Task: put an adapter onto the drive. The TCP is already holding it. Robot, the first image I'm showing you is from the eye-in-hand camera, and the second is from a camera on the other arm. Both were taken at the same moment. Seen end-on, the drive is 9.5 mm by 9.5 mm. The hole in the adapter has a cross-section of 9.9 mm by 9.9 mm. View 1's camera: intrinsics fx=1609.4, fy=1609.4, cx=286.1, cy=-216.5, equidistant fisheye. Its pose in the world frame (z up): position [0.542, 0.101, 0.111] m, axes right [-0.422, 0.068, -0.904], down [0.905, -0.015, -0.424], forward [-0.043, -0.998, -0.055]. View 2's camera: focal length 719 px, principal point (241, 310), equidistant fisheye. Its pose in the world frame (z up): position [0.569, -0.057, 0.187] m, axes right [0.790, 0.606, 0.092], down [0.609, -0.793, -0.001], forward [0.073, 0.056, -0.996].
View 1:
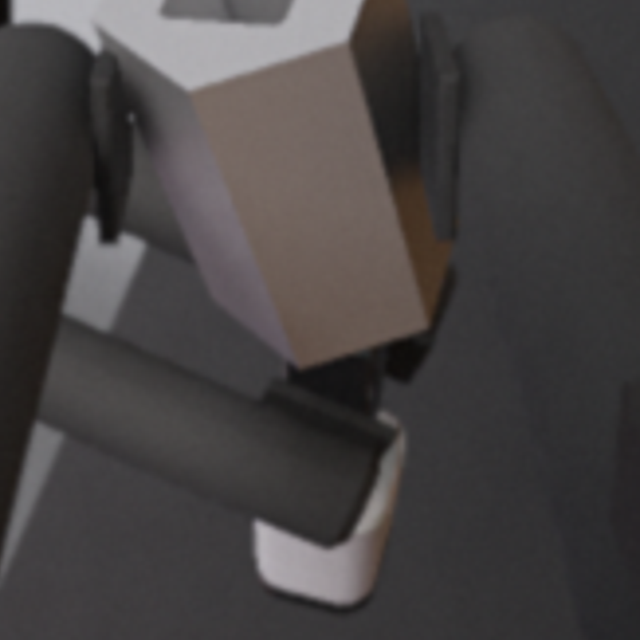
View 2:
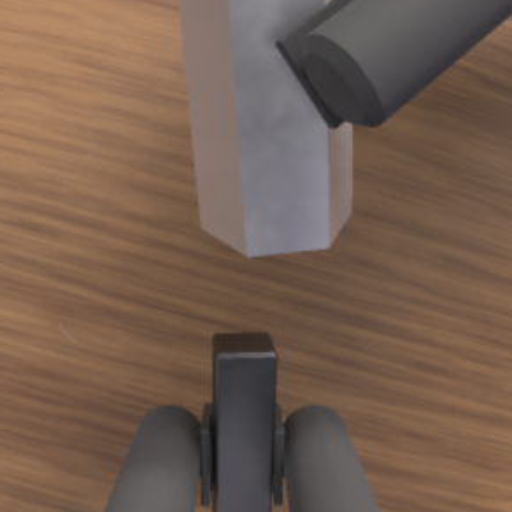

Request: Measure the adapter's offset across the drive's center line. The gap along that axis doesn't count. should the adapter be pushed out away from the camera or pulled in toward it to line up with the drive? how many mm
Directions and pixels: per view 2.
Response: pulled in toward the camera, 1 mm
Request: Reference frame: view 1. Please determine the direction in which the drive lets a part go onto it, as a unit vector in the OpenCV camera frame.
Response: [0.00, 0.68, 0.73]
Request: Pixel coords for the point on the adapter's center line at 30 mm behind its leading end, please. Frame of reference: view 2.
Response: (267, 22)
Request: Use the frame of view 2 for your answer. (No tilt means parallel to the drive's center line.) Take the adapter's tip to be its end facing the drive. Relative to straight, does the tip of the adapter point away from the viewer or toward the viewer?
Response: away
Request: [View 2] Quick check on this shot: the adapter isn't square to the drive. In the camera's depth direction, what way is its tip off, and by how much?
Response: Away from the camera, 15°
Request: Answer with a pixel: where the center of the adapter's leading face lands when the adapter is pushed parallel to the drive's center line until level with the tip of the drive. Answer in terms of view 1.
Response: (332, 346)
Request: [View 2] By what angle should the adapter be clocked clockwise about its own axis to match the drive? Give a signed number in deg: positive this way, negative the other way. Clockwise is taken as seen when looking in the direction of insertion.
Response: 0
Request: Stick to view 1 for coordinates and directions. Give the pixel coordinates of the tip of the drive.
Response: (340, 303)
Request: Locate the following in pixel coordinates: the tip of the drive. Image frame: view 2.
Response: (243, 342)
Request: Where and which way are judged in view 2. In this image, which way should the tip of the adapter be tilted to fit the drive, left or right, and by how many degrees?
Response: Left, 4 degrees
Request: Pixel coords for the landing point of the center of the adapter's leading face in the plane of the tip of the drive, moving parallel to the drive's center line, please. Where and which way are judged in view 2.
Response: (273, 340)
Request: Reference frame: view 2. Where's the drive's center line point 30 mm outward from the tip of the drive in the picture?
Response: (247, 148)
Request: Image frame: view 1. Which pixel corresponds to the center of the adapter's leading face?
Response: (337, 263)
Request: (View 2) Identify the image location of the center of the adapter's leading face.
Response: (277, 221)
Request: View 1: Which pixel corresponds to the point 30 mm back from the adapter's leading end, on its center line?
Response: (260, 34)
